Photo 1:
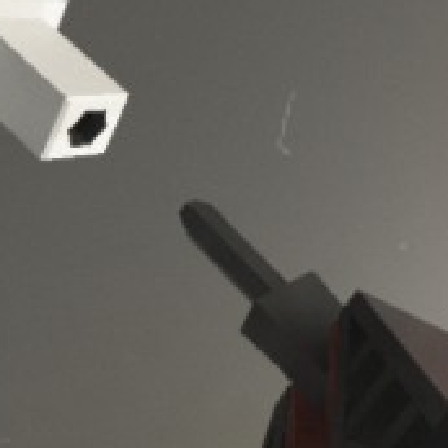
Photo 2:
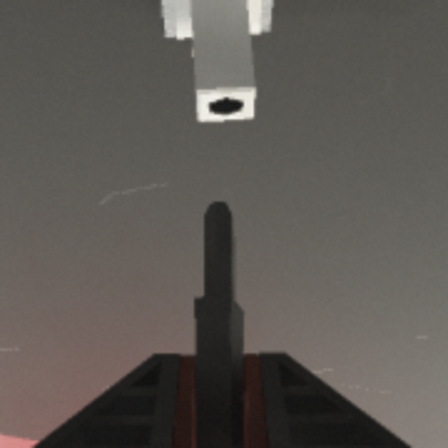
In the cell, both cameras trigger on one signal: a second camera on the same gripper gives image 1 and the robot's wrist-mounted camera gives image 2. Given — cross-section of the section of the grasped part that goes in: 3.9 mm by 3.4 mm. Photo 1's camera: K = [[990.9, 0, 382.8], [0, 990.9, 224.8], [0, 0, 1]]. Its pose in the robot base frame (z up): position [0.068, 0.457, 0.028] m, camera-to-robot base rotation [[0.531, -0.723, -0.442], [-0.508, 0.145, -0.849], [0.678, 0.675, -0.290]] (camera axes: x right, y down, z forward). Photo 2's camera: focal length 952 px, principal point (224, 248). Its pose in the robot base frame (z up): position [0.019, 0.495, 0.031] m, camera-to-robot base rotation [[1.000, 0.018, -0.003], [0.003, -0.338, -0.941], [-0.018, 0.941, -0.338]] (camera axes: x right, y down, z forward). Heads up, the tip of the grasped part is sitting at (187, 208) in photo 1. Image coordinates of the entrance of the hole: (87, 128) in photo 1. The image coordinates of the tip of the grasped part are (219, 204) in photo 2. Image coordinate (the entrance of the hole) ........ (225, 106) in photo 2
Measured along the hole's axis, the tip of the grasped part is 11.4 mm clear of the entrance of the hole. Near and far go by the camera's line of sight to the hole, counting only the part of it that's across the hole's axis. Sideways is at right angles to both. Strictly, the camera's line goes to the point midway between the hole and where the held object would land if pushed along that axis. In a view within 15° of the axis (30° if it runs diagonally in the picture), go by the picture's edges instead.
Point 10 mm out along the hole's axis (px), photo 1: (155, 191)
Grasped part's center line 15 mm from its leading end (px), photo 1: (291, 315)
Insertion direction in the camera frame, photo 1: [-0.72, -0.61, 0.33]
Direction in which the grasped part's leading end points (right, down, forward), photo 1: [-0.69, -0.66, 0.30]
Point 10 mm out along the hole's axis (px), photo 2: (231, 180)
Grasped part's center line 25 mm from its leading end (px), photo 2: (220, 406)
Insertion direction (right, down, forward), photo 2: [-0.07, -0.94, 0.34]
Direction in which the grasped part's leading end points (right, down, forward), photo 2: [-0.01, -0.94, 0.34]
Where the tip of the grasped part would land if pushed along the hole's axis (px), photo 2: (213, 122)
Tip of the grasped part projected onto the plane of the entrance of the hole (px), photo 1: (112, 139)

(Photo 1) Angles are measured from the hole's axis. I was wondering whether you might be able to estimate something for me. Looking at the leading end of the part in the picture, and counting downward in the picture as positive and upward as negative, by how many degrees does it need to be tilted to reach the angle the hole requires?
+3°

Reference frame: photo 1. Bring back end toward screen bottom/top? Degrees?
Toward screen top, 3°

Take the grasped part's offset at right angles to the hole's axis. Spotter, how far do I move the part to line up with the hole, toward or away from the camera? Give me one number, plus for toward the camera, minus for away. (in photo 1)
+4.2 mm

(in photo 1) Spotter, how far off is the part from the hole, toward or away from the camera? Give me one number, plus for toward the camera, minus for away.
-4.2 mm

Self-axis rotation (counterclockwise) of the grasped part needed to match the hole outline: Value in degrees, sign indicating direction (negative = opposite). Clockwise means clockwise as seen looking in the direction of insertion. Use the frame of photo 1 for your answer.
-13

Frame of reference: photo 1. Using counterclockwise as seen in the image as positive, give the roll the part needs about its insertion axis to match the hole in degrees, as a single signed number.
-13

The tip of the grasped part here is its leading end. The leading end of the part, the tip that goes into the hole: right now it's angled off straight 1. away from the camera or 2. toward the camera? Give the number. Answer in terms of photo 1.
2

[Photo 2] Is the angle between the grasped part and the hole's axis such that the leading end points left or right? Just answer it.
Right

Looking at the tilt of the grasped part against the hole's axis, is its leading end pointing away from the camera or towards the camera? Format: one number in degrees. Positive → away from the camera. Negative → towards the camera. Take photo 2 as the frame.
0

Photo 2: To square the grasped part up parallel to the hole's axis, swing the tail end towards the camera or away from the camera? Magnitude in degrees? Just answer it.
0°
